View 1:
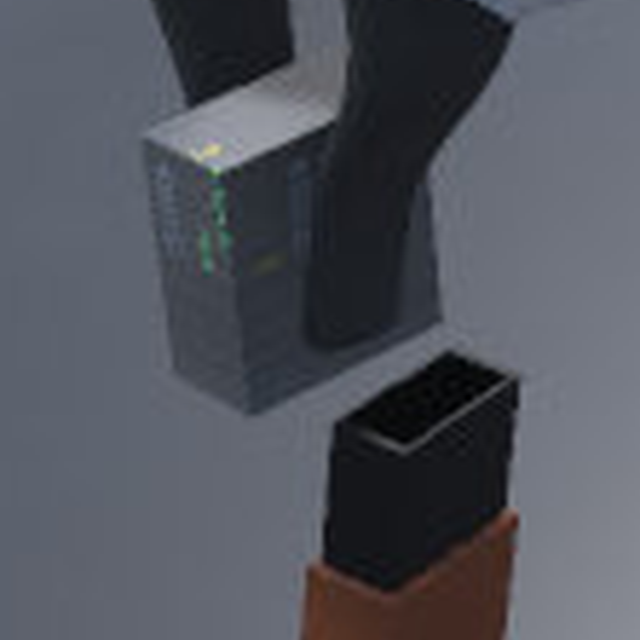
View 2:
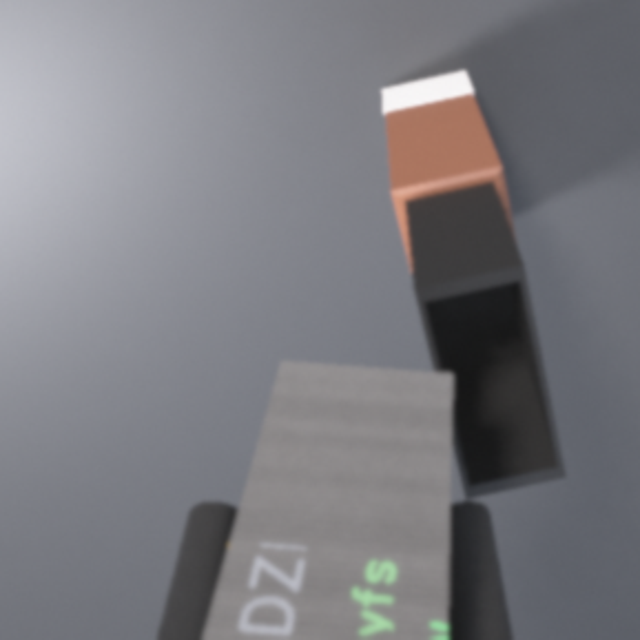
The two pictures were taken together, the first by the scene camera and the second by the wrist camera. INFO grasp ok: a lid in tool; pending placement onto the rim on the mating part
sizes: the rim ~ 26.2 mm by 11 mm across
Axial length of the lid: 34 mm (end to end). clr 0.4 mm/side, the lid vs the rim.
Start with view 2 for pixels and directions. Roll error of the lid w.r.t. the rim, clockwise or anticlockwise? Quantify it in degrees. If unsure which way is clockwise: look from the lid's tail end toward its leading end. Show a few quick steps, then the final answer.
Across its leading end, its midline runs from (283, 478) to (441, 491)
Matched to the rim, that would run from (286, 493) to (440, 475)
So it's rolled about 15° clockwise
Answer: clockwise, 15 degrees

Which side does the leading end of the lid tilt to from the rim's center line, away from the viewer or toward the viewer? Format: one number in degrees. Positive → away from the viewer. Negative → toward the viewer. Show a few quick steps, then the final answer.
Leading end at (362, 484)
10 mm back along its center line: (350, 576)
If it were straight, that would be at (362, 566)
The difference has a component of 9.9 px away from the viewer
At about 8.74 px/mm, that's 9.9 / 8.74 = 1.1 mm
Its tail end leans asin(1.1 / 10) = 6° that way, so its leading end points toward the viewer
Answer: -6

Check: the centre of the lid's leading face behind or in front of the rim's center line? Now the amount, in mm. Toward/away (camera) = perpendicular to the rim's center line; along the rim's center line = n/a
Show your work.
View 2: leading end at (362, 484), rim at (493, 388)
View 1: leading end at (309, 350), rim at (427, 398)
Let g be the gap along the axis, d the offset away from view 2's camera, and s the offset to the right in view 2
s ≈ -14.2 mm
In view 2 it looks 6.2 mm out along the axis: 0.6 g + 0.79 d + 0.1 s = 6.2
In view 1 it looks 4.6 mm out along the axis: 0.86 g - 0.4 d - 0.32 s = 4.6
Solving: g = 3.4 mm, d = 7.1 mm
Answer: behind, 7.1 mm

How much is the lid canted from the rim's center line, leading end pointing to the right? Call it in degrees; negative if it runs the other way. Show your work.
Leading end at (362, 484)
10 mm back along its center line: (350, 576)
If it were straight, that would be at (362, 566)
The difference has a component of 13.5 px to the left
At about 11.22 px/mm, that's 13.5 / 11.22 = 1.2 mm
Its tail end leans asin(1.2 / 10) = 7° that way, so its leading end points to the right
Answer: 7

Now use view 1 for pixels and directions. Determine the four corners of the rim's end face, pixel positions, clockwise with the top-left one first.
(331, 423), (450, 344), (521, 373), (404, 454)

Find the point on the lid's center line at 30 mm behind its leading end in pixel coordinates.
(284, 138)

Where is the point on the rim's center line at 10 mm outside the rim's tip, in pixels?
(434, 329)

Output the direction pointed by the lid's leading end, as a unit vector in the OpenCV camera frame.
[0.13, 0.81, 0.58]

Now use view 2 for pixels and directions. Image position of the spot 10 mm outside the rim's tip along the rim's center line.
(509, 456)

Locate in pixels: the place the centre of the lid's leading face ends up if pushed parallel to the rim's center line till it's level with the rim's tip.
(362, 461)

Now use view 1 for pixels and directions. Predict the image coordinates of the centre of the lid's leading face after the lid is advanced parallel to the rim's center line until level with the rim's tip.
(307, 373)
